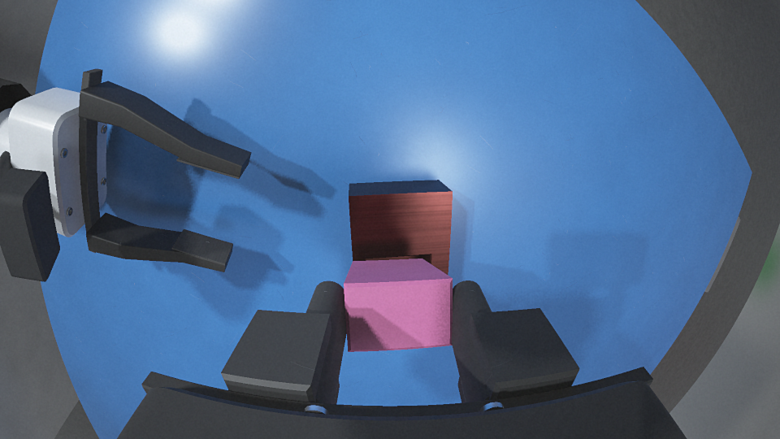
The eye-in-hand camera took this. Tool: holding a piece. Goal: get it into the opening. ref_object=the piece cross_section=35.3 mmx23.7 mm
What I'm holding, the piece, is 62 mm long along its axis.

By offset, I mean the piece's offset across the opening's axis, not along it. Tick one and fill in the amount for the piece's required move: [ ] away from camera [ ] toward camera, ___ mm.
Away from camera, 6.9 mm
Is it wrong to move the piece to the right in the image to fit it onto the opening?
No
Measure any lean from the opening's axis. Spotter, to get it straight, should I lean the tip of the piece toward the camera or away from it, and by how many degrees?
Toward the camera, 20°
